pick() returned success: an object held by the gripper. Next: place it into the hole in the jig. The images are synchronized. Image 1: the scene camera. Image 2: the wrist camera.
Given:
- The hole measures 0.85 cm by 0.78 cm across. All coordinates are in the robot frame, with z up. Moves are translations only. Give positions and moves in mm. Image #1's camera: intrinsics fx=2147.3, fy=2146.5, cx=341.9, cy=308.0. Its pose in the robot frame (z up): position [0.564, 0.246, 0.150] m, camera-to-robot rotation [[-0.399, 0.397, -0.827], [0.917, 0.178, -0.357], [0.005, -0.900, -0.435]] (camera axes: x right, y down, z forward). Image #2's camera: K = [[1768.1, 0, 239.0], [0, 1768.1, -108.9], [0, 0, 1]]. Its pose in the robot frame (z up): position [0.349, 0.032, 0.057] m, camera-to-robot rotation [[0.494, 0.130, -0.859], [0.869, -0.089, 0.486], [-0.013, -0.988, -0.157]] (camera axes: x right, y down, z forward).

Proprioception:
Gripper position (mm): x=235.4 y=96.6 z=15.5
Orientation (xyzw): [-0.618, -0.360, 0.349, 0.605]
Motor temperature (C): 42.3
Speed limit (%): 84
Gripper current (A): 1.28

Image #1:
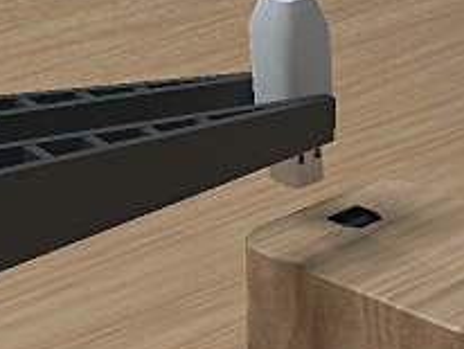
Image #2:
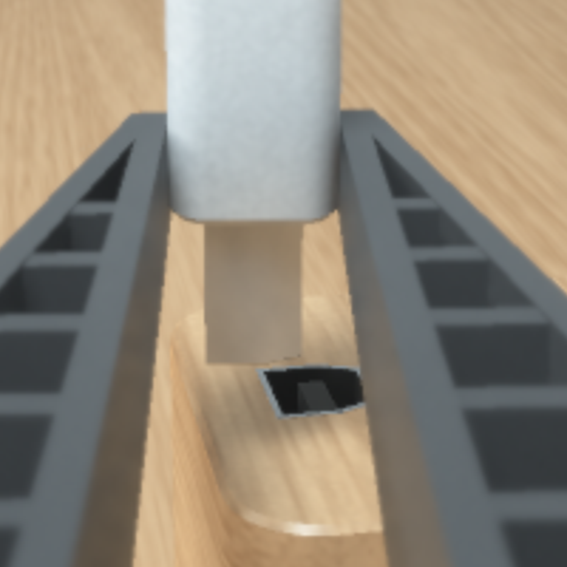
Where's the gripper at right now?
x=235.4 y=96.6 z=15.5
